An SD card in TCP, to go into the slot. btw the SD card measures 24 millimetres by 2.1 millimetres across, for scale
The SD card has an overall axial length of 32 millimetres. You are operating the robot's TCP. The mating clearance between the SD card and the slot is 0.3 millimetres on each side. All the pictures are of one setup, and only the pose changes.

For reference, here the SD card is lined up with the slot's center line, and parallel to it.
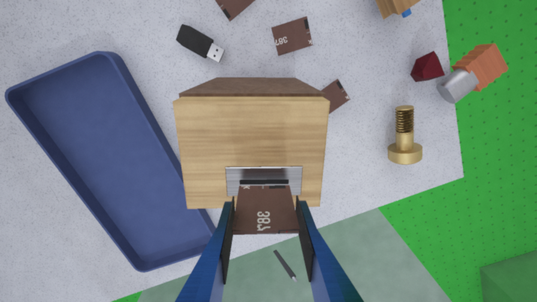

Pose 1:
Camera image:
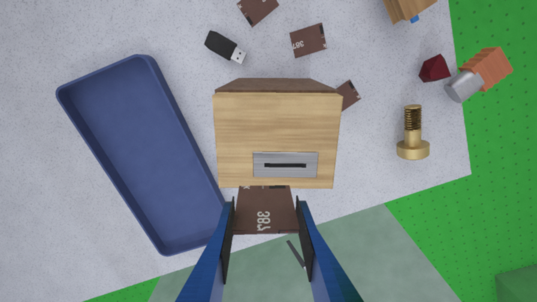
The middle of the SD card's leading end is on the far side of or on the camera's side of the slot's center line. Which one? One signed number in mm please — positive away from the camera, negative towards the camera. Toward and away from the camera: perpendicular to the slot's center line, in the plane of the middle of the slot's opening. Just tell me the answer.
-1.1
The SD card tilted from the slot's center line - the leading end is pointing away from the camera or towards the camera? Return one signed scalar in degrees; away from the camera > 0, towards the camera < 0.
-1
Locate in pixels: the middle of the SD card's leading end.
(264, 187)
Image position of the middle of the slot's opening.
(285, 165)
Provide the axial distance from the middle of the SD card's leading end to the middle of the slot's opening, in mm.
27.0 mm
